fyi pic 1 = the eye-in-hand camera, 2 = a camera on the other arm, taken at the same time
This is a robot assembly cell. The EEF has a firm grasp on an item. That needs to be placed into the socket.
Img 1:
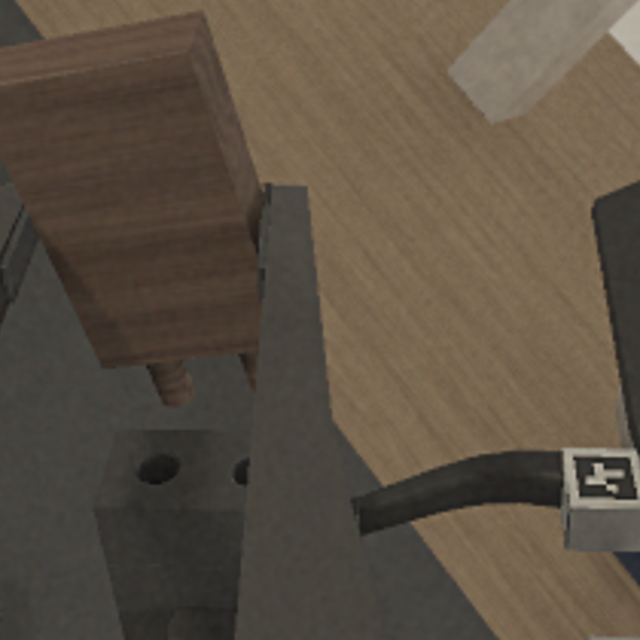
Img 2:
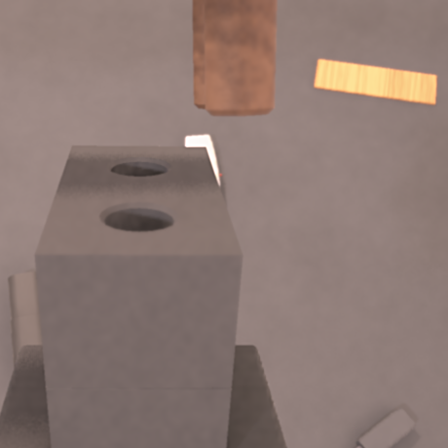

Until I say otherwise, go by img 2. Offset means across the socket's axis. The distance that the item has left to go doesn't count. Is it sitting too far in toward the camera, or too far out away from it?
Too far in toward the camera

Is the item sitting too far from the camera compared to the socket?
No

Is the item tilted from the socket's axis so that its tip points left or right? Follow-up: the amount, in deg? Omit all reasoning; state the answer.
right, 3 degrees

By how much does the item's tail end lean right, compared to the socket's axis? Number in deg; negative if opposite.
-3

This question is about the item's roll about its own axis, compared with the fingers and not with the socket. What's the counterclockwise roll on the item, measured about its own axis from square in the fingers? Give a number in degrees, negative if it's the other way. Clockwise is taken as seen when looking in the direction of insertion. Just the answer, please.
-5

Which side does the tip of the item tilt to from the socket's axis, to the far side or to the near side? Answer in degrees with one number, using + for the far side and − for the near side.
-10

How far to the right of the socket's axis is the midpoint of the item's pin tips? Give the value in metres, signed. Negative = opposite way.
0.010

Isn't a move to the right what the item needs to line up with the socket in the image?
No

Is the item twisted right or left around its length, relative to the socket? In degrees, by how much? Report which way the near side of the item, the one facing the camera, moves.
left, 1 degree
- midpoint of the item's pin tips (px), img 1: [224, 392]
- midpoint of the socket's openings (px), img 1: [204, 468]
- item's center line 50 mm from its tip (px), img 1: [138, 178]
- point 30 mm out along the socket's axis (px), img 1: [186, 346]
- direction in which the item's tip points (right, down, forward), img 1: [0.23, 0.79, 0.57]
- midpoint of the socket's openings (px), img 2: [139, 188]
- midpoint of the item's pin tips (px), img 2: [229, 110]
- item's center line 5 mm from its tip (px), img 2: [229, 63]
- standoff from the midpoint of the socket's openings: 0.010 m
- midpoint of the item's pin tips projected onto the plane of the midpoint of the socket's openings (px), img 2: [223, 198]
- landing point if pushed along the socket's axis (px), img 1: [229, 430]

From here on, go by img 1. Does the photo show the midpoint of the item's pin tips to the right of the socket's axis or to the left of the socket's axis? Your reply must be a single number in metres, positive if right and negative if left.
0.006

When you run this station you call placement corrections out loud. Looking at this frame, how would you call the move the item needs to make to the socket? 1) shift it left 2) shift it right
1

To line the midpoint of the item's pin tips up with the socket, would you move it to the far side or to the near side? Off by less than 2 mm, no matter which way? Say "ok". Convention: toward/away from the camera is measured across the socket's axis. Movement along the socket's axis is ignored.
near side

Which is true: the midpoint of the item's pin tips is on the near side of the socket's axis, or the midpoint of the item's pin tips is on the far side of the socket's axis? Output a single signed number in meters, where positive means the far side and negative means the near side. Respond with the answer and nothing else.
0.009
